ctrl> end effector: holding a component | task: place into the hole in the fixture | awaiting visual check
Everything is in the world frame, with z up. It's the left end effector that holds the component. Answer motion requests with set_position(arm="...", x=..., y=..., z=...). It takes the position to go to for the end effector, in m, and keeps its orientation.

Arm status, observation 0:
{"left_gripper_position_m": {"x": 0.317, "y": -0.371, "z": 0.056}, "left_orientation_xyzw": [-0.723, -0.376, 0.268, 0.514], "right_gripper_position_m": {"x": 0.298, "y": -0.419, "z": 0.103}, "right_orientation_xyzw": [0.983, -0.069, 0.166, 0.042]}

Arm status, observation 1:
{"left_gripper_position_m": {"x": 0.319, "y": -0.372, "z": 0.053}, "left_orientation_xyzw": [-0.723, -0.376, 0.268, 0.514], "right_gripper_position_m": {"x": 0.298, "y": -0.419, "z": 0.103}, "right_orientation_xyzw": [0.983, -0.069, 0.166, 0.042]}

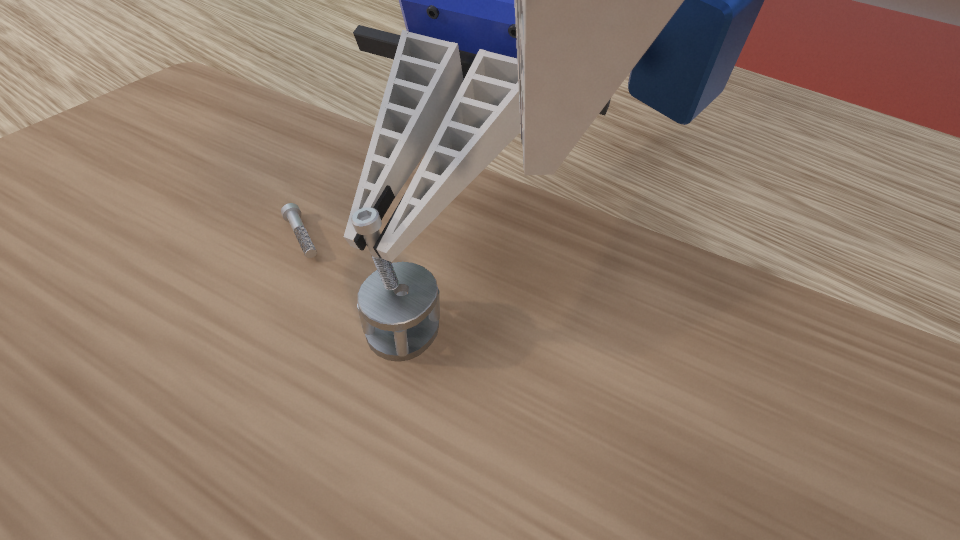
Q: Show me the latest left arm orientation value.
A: [-0.723, -0.376, 0.268, 0.514]

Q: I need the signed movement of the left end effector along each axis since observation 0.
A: {"x": 0.002, "y": -0.001, "z": -0.003}

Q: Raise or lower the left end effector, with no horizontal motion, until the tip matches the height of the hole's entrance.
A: set_position(arm="left", x=0.319, y=-0.372, z=0.050)
